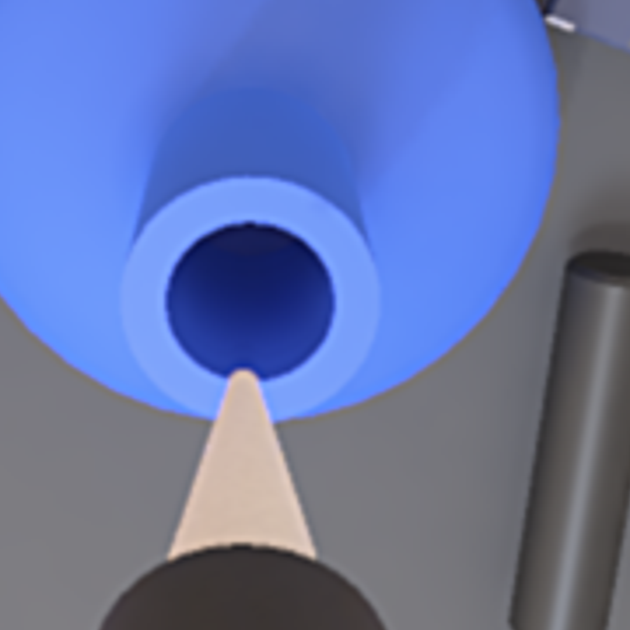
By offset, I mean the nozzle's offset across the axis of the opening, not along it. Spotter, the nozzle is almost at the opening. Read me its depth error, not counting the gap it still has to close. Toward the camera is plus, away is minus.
+2 mm
